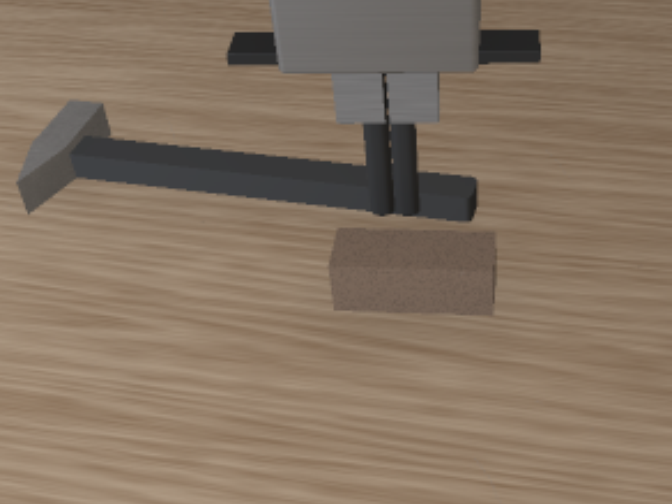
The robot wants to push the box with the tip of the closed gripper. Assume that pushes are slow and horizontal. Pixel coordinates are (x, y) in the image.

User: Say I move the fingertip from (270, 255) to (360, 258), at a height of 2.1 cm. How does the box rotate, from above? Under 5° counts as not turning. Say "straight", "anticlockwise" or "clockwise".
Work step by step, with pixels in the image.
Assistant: In the image, it goes mostly right.
The center of mass is at (414, 271). Projected to the push's height, it's at (414, 259).
The push's line passes through the center of mass.
Pushing right, through the center of mass, slides it with almost no turn.
Answer: straight
